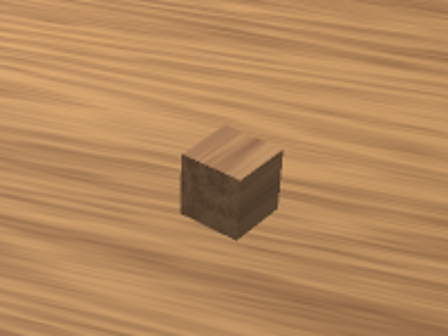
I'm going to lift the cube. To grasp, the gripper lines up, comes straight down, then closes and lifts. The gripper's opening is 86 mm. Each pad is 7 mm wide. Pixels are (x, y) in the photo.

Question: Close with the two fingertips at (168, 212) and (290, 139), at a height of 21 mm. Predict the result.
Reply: It's held firmly, and lifts cleanly.
